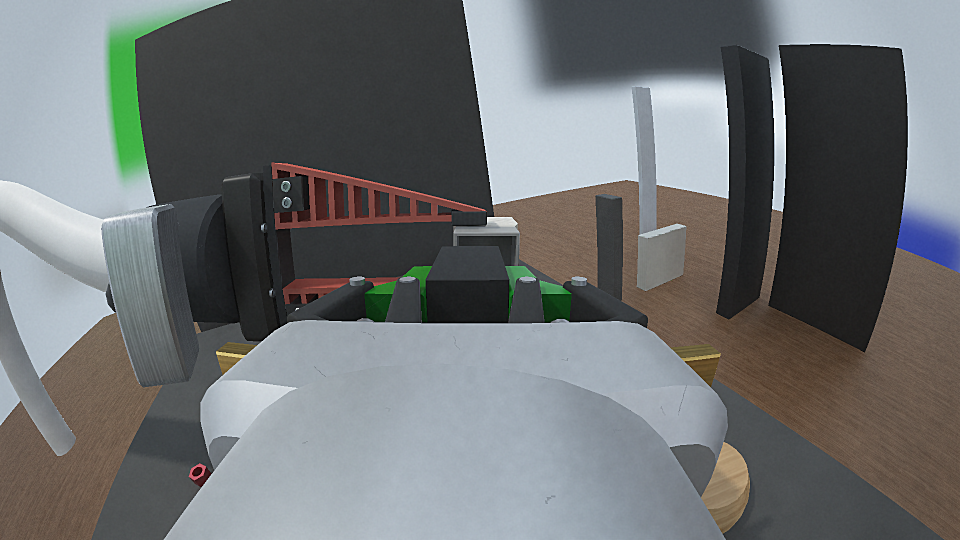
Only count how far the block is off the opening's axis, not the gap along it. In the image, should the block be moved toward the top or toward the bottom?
Top
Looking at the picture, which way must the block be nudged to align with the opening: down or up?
Up
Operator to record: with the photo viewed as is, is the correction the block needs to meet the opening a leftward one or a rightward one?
Rightward
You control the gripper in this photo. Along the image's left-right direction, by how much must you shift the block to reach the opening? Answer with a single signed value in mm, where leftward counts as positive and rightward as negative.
-7.1 mm
